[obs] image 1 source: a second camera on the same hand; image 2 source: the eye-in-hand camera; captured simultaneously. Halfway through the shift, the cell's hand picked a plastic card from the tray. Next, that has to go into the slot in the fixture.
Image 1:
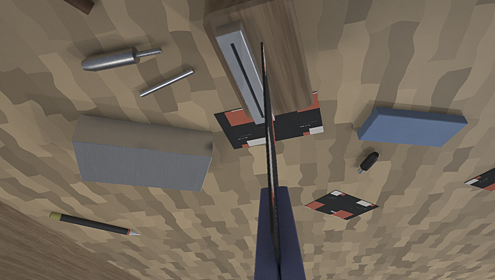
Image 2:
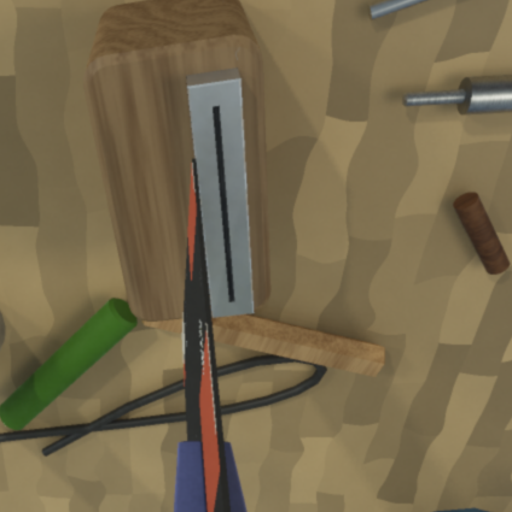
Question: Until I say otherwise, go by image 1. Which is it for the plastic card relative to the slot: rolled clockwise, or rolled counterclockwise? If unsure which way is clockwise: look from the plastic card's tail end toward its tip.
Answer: Clockwise
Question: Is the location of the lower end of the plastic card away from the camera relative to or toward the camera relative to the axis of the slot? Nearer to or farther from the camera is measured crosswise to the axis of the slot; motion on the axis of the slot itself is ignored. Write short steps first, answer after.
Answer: Image 1: tip at [268, 92], slot at [249, 85]
Image 2: tip at [188, 257], slot at [224, 214]
Let g be the gap along the axis, d the offset away from image 1's camera, and s the offset to the right in image 1
s ≈ 9.0 mm
In image 1 it looks 3.8 mm out along the axis: 0.7 g + 0.71 d - 0.03 s = 3.8
In image 2 it looks 8.5 mm out along the axis: 0.48 g - 0.84 d - 0.25 s = 8.5
Solving: g = 11.9 mm, d = -6.0 mm
=> Toward
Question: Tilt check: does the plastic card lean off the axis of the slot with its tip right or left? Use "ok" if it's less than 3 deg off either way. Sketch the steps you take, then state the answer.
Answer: Tip at [268, 92]
50 mm back along its center line: [274, 177]
If it were straight, that would be at [277, 186]
The difference has a component of 3.1 px left
At about 2.65 px/mm, that's 3.1 / 2.65 = 1.2 mm
Its tail end leans asin(1.2 / 50) = 1° that way, so its tip points right
=> ok
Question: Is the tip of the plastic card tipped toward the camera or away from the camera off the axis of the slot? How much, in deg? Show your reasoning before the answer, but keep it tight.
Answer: If it were straight, the plastic card would be seen about 46° from end-on
It's seen about 39° from end-on
Its tail end leans 46 - 39 = 7° toward the camera, so its tip points away from the camera
=> Away, 7 deg
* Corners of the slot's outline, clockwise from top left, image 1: [230, 45], [234, 44], [264, 116], [261, 117]
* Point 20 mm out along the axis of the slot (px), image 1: [251, 115]
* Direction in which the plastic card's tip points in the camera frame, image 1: [0.00, -0.73, 0.68]
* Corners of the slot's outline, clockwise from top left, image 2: [212, 109], [219, 108], [234, 299], [228, 300]
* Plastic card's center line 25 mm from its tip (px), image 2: [193, 331]
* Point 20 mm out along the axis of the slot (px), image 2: [231, 256]
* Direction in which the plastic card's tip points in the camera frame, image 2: [0.00, -0.73, 0.68]
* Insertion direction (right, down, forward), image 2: [0.01, -0.64, 0.77]
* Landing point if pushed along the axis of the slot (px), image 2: [186, 233]
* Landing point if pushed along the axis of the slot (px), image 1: [266, 75]
